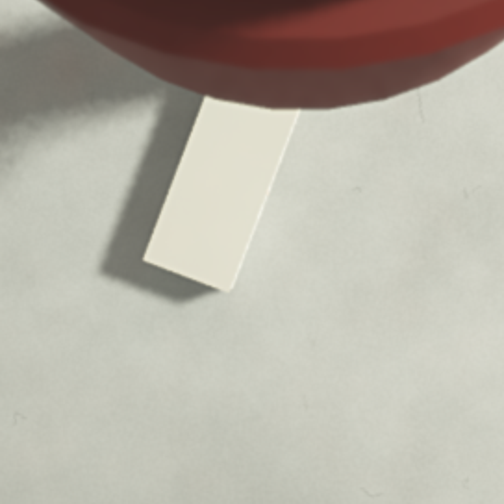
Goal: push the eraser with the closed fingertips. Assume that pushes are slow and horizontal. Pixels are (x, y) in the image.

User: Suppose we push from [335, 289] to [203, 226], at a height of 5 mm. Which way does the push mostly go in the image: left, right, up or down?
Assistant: left

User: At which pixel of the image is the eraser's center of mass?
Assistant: [229, 169]

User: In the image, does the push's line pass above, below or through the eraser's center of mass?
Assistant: Below it

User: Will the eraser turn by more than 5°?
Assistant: Yes.
